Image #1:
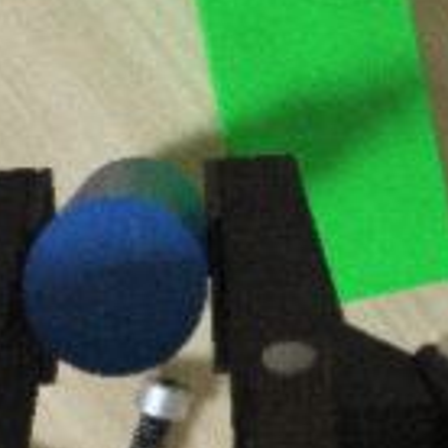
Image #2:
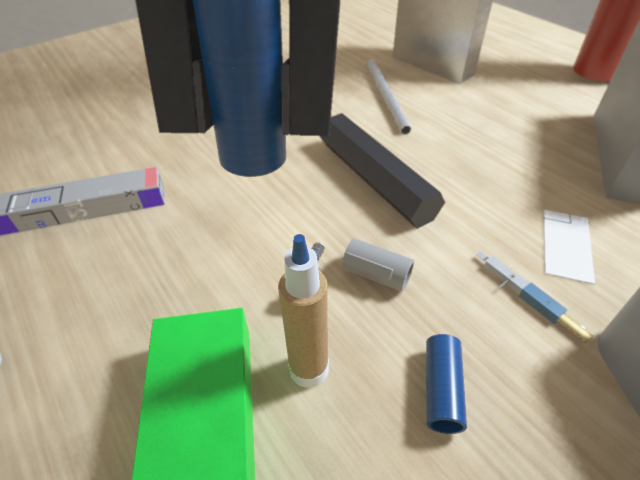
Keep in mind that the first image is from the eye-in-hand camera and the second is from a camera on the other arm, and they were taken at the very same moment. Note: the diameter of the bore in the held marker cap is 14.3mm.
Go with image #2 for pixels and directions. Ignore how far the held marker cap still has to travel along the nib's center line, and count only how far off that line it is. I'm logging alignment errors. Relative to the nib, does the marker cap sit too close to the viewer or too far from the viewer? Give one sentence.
It sits too close to the viewer.

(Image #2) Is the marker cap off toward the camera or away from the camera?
toward the camera

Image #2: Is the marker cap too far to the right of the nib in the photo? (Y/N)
N

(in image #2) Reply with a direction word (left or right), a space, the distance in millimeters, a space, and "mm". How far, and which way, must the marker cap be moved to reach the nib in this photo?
right 11.1 mm

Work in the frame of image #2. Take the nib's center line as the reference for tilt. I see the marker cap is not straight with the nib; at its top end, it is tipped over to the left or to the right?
It is tipped to the right.

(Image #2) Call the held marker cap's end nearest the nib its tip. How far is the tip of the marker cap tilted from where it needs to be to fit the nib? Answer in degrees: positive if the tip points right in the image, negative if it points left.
-2.5°
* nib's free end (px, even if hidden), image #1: (84, 279)
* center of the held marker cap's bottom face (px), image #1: (137, 225)
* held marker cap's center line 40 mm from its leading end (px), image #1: (117, 282)
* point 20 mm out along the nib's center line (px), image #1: (77, 298)
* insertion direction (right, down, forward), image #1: [-0.13, 0.02, 0.99]
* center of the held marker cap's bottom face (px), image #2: (253, 157)
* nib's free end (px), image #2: (299, 238)
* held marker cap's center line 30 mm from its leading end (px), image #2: (241, 41)
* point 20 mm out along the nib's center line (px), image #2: (295, 195)
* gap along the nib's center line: 44.3 mm
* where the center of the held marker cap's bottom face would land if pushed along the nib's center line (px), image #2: (269, 265)
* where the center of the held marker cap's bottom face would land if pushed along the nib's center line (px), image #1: (140, 198)

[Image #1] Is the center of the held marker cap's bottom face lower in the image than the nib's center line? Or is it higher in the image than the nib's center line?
higher

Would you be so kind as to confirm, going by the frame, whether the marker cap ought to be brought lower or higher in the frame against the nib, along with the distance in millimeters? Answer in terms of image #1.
Lower, 12.8 mm
